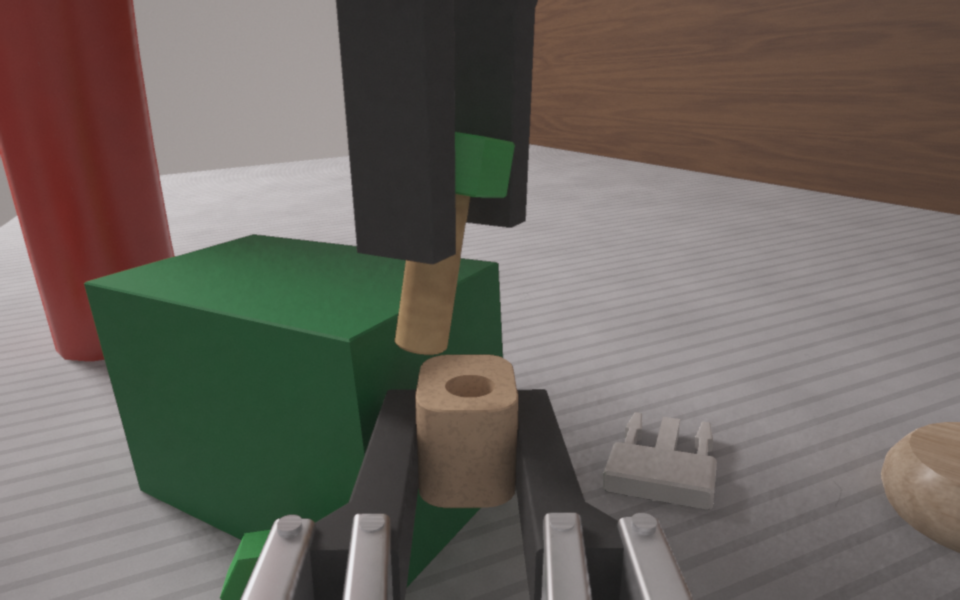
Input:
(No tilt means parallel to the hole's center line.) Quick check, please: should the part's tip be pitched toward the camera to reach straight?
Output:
No

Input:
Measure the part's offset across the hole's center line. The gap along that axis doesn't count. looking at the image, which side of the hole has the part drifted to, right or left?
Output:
left

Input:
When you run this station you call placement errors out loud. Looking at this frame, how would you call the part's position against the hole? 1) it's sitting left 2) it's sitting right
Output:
1

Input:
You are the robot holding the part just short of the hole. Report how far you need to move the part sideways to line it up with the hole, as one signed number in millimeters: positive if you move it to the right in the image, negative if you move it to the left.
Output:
+12 mm

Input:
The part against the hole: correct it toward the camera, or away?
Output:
away

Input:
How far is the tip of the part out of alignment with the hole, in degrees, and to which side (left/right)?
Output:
9 degrees, left
